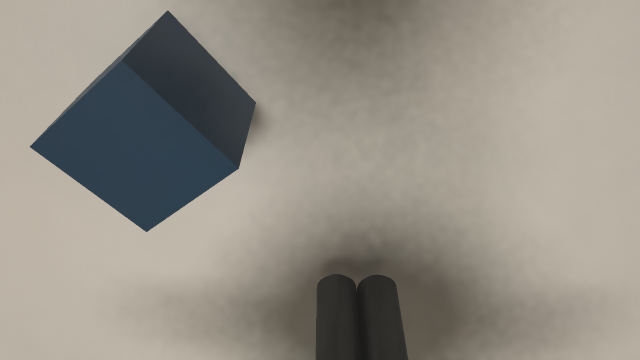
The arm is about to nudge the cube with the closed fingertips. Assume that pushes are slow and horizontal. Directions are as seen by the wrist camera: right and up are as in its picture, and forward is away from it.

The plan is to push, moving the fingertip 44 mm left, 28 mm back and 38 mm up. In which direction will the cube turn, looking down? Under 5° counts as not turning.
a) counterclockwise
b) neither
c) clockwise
c
